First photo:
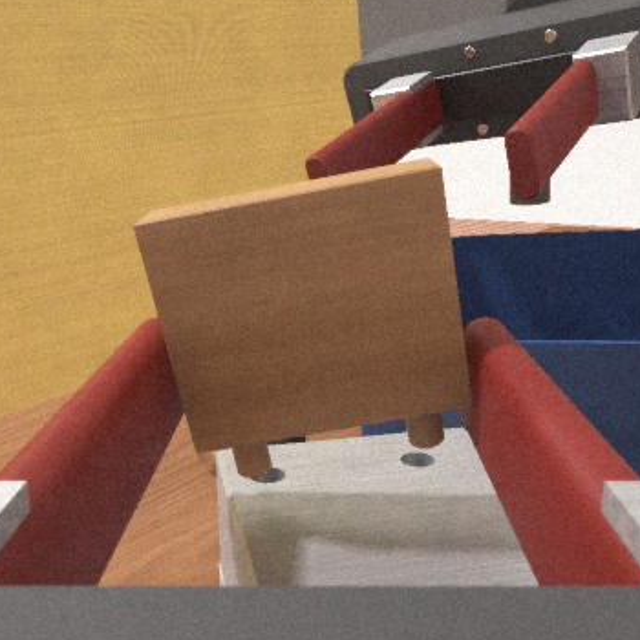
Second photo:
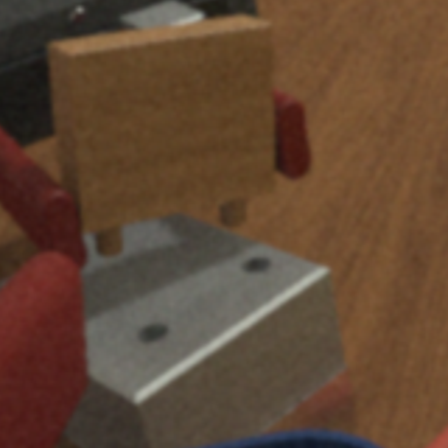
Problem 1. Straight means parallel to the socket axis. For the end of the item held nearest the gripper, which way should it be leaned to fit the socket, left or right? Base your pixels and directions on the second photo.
left

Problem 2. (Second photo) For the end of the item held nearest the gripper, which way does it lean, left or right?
right

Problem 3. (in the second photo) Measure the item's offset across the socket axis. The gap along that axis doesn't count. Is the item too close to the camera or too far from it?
Too far

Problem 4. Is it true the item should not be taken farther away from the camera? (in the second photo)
Yes

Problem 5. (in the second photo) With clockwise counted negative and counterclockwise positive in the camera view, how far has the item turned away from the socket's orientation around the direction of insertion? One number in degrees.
-13.7°

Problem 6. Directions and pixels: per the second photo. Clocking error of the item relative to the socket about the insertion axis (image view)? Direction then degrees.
CW 13.7 deg

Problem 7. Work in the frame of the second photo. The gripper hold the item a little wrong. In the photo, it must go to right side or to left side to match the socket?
Right side

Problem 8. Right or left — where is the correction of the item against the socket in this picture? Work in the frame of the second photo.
Right

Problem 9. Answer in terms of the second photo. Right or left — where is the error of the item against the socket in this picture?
Left

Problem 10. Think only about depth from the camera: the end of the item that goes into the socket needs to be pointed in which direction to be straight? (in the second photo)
Away from the camera

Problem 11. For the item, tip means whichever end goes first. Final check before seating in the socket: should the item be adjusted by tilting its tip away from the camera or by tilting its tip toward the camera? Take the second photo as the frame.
It should be adjusted by tilting its tip 5.8° away from the camera.

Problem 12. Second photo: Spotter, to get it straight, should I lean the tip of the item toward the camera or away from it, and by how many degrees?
Away from the camera, 5.8°
